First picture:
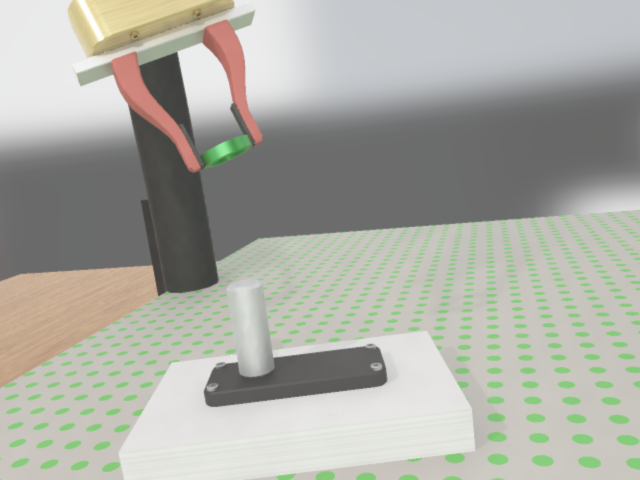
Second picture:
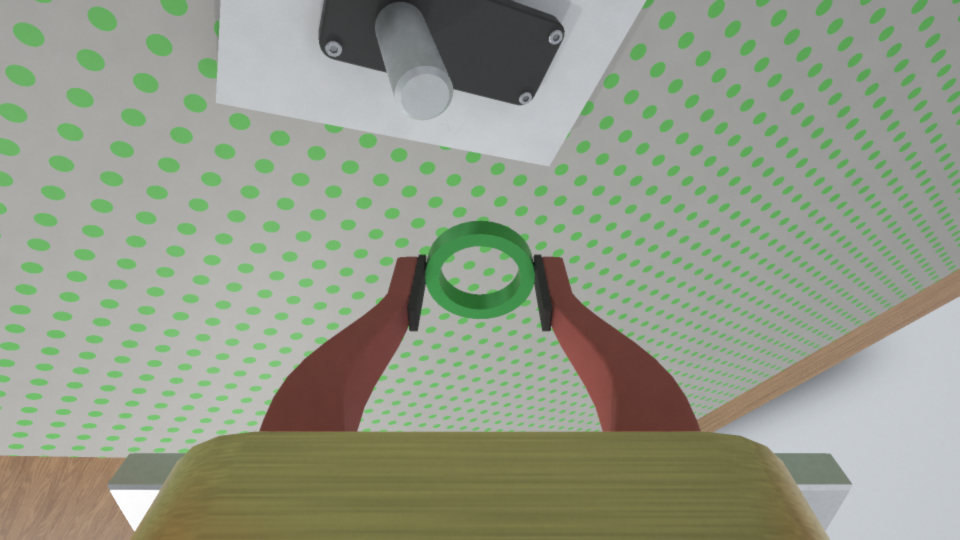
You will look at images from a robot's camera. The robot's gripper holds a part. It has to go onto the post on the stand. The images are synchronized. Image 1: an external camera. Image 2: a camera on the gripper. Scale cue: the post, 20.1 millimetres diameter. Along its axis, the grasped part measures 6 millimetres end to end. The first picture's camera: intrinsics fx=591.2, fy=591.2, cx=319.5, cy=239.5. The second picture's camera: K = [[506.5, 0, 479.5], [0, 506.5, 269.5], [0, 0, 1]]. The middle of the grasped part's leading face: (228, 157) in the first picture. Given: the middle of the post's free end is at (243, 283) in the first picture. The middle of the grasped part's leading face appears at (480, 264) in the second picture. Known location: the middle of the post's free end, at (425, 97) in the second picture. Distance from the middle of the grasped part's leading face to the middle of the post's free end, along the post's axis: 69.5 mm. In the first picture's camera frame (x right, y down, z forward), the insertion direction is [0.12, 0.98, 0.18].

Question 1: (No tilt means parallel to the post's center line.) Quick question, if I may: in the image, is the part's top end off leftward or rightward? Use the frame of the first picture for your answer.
It is off 17° leftward.
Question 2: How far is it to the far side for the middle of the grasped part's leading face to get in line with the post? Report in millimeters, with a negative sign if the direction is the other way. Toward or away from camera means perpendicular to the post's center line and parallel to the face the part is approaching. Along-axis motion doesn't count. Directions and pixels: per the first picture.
7.3
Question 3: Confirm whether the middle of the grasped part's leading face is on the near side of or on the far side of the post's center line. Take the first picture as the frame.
Near side
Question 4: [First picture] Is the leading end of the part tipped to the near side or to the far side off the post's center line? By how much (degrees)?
Near side, 8°
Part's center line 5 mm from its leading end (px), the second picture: (480, 276)
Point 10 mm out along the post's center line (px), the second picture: (431, 113)
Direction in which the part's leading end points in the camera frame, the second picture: [0.00, -0.62, 0.79]
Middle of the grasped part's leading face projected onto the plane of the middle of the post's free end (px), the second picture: (428, 116)
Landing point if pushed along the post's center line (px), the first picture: (248, 285)
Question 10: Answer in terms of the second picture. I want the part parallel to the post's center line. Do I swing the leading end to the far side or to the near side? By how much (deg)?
Near side, 15°
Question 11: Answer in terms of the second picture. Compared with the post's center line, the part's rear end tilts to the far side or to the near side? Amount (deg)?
Near side, 15°
